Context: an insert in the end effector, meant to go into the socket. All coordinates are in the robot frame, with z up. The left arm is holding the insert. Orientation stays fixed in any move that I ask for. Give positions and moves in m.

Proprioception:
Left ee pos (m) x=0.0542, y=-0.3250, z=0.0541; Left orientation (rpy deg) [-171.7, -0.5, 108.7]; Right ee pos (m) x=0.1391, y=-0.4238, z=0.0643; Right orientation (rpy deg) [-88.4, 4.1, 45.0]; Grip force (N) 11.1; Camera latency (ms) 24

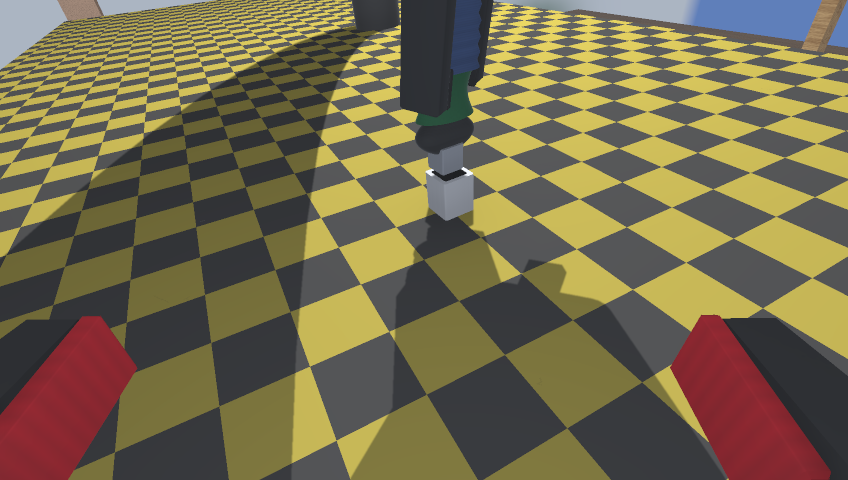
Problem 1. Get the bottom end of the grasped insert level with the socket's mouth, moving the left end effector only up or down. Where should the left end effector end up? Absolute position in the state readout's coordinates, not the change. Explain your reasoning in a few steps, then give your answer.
Now at x=0.0542, y=-0.3250, z=0.0541
Move by x=0.0000, y=0.0000, z=-0.0036
x: 0.0542 + 0.0000 = 0.0542
y: -0.3250 + 0.0000 = -0.3250
z: 0.0541 - 0.0036 = 0.0505
=> x=0.0542, y=-0.3250, z=0.0505
